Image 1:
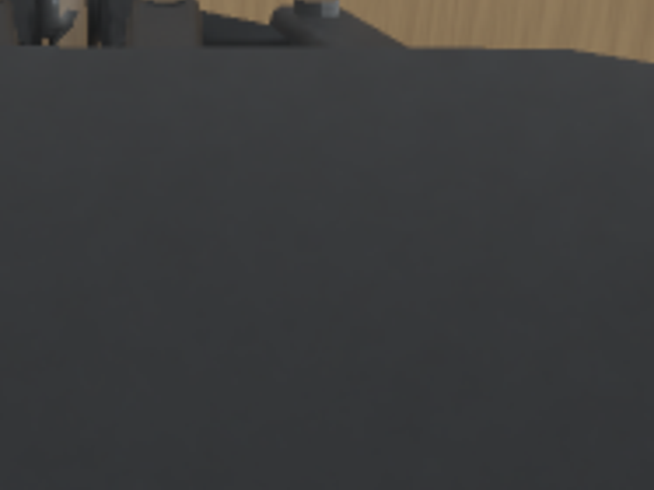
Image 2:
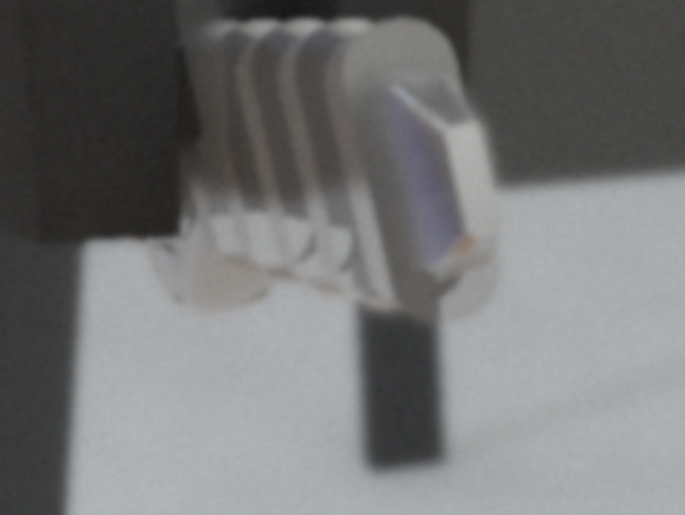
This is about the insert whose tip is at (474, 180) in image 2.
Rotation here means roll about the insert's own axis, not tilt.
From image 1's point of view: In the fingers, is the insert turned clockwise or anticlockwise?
clockwise
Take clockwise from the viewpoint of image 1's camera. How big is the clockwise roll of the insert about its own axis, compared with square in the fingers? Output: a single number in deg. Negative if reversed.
11.4
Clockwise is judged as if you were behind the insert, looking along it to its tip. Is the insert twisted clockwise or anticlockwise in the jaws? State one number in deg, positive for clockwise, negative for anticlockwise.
11.4
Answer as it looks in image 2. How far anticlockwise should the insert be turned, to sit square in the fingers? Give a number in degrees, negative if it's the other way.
-11.4
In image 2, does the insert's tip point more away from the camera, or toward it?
toward
